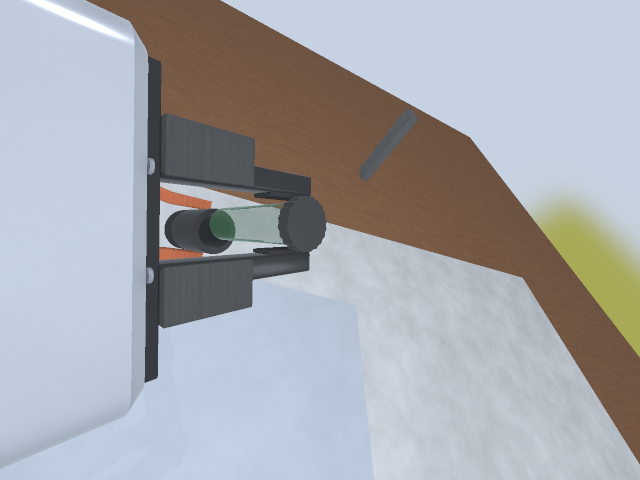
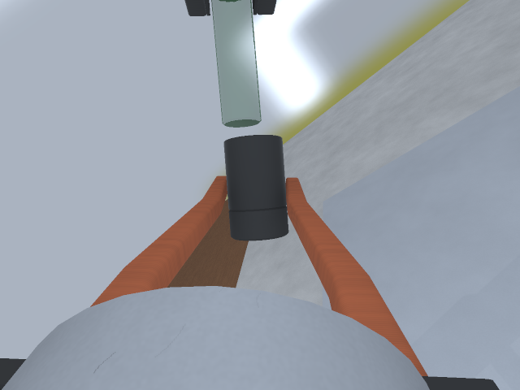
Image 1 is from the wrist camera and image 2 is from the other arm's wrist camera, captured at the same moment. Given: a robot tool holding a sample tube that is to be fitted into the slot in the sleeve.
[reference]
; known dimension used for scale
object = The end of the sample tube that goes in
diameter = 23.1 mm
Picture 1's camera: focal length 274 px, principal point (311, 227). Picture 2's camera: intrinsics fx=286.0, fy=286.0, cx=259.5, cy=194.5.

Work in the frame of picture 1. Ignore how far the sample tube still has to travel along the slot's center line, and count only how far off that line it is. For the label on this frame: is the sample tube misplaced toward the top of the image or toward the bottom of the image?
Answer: Top

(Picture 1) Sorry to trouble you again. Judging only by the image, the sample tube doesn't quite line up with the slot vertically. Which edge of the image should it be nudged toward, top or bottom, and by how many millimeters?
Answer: Bottom, 6 mm

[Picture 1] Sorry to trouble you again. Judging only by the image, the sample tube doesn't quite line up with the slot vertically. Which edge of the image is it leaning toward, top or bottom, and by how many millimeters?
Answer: Top, 6 mm
